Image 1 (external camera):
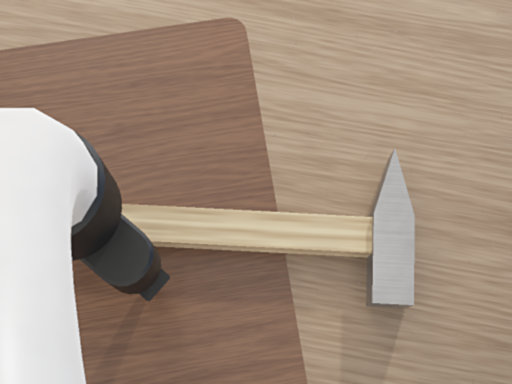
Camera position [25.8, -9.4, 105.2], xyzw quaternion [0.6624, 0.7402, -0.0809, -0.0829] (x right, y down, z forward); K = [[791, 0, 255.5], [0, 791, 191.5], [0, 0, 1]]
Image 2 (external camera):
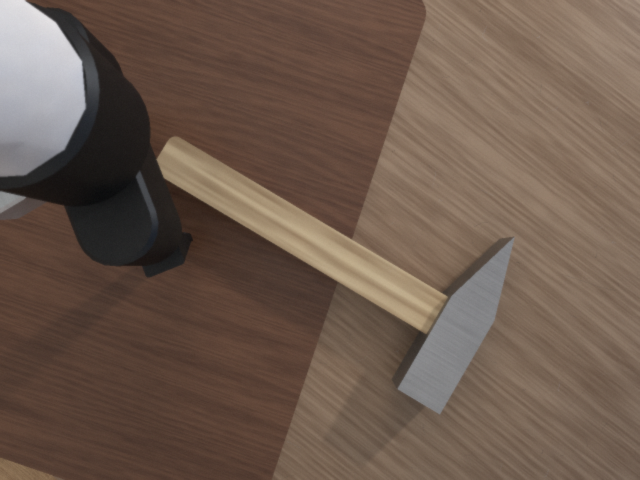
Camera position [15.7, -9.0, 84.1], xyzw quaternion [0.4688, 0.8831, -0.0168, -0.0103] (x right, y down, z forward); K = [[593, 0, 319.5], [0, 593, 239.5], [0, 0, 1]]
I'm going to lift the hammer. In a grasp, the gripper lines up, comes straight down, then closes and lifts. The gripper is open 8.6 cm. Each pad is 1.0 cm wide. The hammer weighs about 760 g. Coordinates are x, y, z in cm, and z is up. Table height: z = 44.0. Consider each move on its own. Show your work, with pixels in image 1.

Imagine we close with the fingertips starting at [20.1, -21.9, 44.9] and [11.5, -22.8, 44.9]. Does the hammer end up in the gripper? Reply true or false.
Open fingertips: [88, 283] and [94, 173]
Their height above the table: 0.9 cm
Way in: clear.
Between the pads: nothing. They close 0.5 cm to the side of it.
Answer: false

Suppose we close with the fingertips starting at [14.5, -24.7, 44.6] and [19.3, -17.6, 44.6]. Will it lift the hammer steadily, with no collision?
Open fingertips: [64, 208] and [146, 280]
Their height above the table: 0.6 cm
Way in: clear.
The fingers overlap it by 1.7 cm from their tips.
They only catch its edge, so the first finger pushes it aside.
Answer: No.
